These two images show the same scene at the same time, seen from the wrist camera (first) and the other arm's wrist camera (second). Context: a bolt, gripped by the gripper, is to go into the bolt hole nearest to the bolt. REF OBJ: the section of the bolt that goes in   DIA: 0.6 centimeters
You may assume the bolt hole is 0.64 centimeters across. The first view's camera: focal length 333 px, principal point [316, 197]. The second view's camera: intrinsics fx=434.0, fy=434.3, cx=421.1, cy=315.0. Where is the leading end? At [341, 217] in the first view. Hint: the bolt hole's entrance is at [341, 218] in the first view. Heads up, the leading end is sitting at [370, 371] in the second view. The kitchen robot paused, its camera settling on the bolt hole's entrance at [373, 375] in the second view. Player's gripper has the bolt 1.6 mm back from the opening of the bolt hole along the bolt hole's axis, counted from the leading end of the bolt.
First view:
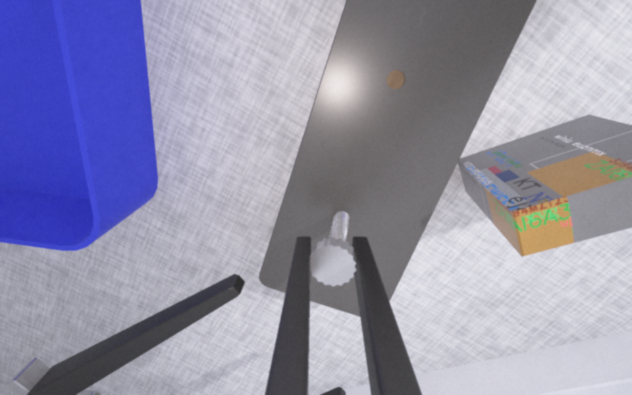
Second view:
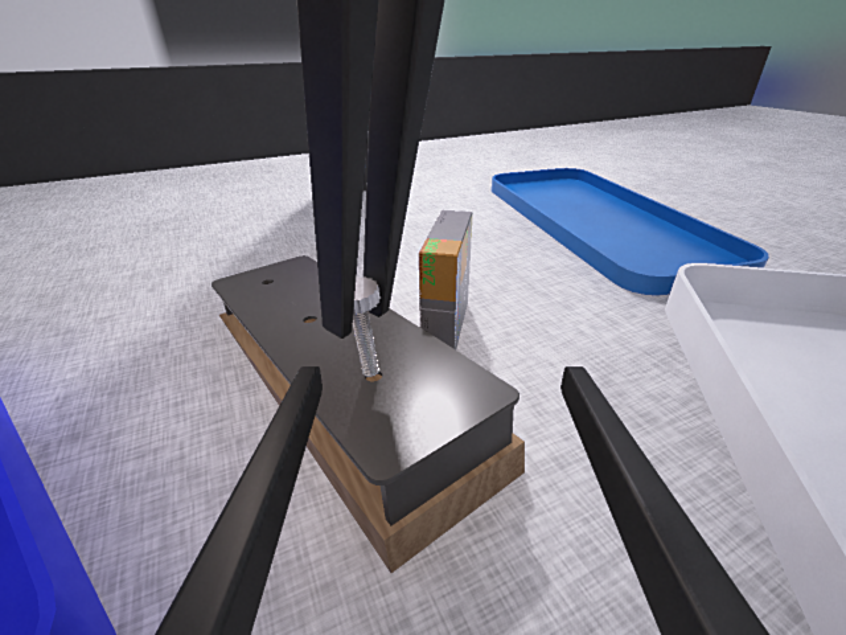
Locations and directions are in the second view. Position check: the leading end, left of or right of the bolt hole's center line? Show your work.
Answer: Leading end at [370, 371], bolt hole at [373, 375]
Gap along the axis ≈ 1.6 mm
Pushed straight in, it lands at [371, 375]
Its miss has a component of 2.2 px left
Scale that way ≈ 2.81 px/mm
Offset = 2.2 / 2.81 = 0.8 mm
So: left

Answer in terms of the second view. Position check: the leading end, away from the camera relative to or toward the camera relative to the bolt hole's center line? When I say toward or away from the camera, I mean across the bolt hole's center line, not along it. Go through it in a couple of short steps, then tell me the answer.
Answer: The second view: leading end at [370, 371], bolt hole at [373, 375]
The first view: leading end at [341, 217], bolt hole at [341, 218]
Let g be the gap along the axis, d the offset away from the second view's camera, and s the offset to the right in the second view
s ≈ -0.8 mm
In the second view it looks 1.7 mm out along the axis: 0.81 g + 0.59 d = 1.7
In the first view it looks -0.4 mm out along the axis: 0.38 g - 0.62 d + 0.68 s = -0.4
Solving: g = 1.6 mm, d = 0.7 mm
So: away

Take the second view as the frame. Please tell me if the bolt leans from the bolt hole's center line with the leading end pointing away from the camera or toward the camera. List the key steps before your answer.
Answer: If it were straight, the bolt would be seen about 54° from end-on
It's seen about 49° from end-on
Its rear end leans 54 - 49 = 5° toward the camera, so its leading end points away from the camera
So: away

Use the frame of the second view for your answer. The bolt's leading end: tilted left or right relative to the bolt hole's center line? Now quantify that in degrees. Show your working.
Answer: Leading end at [370, 371]
30 mm back along its center line: [357, 301]
If it were straight, that would be at [360, 296]
The difference has a component of 3.2 px left
At about 3.14 px/mm, that's 3.2 / 3.14 = 1.0 mm
Its rear end leans asin(1.0 / 30) = 2° that way, so its leading end points right
So: right, 2°
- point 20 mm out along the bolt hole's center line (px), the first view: [342, 240]
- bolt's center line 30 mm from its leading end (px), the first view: [333, 257]
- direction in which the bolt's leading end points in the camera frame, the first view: [0.15, -0.36, 0.92]
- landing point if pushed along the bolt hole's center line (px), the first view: [341, 216]

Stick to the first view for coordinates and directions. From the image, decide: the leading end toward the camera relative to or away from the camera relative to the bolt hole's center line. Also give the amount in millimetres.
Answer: toward, 1.1 mm
